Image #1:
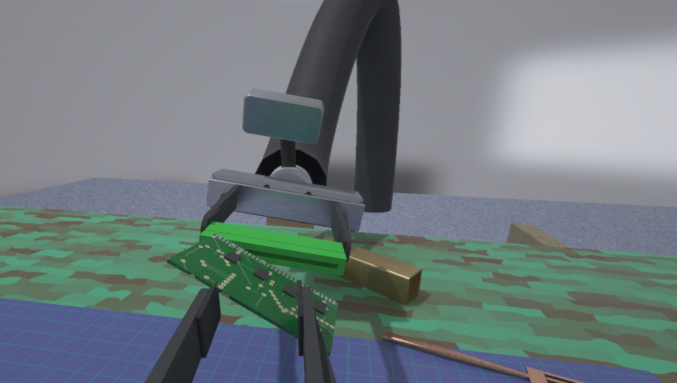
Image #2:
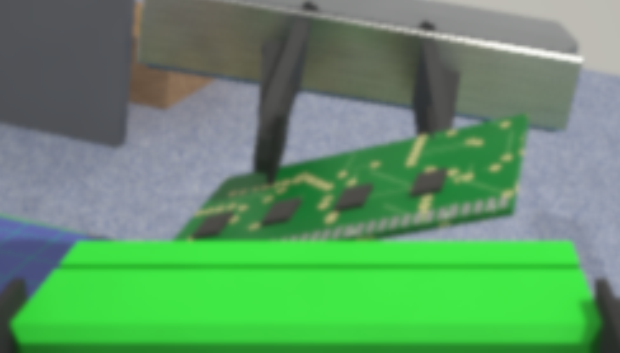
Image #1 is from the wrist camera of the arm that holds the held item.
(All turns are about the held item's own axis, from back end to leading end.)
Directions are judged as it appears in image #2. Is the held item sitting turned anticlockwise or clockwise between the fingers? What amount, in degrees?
Anticlockwise, 28°
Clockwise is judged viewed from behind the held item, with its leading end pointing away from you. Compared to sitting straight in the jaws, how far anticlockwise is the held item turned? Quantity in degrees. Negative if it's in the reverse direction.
-28
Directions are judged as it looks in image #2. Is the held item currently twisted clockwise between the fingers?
No
